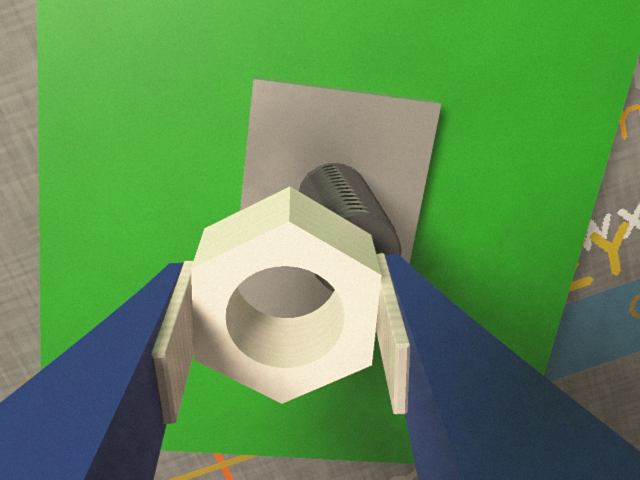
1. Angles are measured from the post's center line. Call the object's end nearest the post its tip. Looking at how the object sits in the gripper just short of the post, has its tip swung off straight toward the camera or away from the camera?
Its tip has swung 3.7° toward the camera.
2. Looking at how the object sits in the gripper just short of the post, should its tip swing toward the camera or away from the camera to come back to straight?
Its tip should swing 3.7° away from the camera.
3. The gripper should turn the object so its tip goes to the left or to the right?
So the tip goes to the left.
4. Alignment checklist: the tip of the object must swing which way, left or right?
left
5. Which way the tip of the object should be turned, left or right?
It should be turned to the left.
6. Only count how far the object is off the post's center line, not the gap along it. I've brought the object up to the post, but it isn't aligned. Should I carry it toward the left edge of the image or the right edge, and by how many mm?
The right edge, 15 mm
